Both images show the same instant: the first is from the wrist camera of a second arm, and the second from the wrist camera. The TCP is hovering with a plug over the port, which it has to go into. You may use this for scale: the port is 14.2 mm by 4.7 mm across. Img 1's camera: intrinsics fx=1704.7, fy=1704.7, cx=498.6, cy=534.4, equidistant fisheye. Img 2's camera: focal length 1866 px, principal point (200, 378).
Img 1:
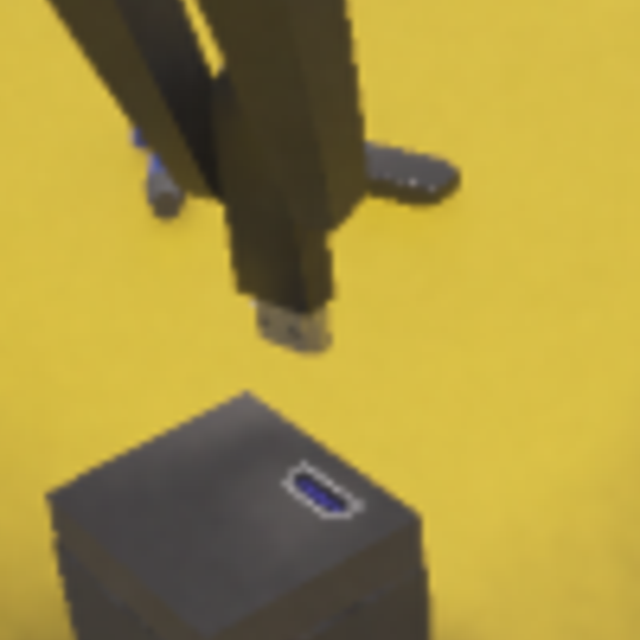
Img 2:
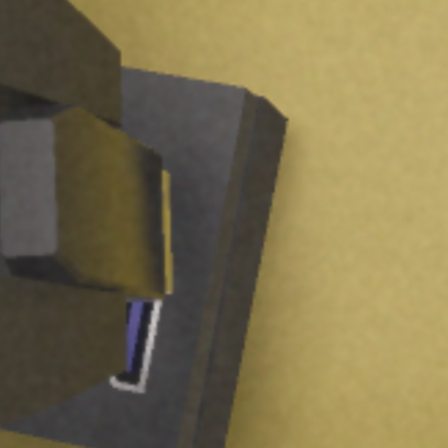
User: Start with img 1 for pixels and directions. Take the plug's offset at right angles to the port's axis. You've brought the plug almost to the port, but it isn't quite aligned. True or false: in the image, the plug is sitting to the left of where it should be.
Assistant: True
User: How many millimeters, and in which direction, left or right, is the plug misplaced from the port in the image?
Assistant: 2 mm, left
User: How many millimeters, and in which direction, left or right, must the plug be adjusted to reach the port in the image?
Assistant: 2 mm, right
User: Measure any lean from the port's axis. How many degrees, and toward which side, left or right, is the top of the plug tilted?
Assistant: 2 degrees, left
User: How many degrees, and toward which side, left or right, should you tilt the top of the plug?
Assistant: 2 degrees, right
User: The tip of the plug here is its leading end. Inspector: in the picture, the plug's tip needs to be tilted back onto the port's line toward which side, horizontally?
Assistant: Left
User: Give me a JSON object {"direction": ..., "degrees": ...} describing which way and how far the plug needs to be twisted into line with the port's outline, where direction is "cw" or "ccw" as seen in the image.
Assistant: {"direction": "cw", "degrees": 13}
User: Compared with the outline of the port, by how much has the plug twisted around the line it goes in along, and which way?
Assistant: Anticlockwise, 13°.
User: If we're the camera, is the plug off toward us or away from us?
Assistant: away from us
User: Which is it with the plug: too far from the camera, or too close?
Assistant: Too far from the camera, 13 mm.
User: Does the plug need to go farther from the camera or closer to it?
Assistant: Closer to the camera, by 13 mm.
